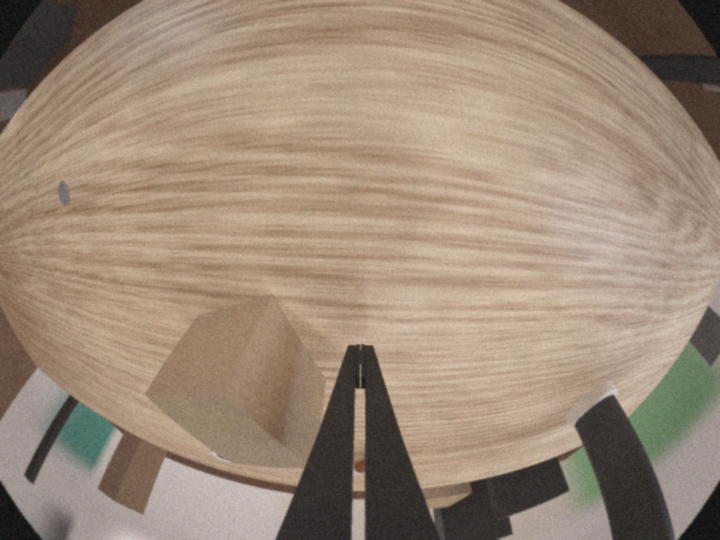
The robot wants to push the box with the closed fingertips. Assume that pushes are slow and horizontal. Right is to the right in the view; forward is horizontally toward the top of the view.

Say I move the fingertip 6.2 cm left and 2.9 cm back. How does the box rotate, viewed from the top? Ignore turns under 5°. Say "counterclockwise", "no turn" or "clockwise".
clockwise

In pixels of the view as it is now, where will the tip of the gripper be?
(271, 374)

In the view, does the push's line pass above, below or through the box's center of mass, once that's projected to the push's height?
Below it

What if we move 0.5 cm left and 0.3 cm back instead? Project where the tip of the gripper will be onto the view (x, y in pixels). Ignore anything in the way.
(352, 353)

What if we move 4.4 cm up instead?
(359, 414)

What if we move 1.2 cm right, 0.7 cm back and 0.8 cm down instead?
(380, 349)
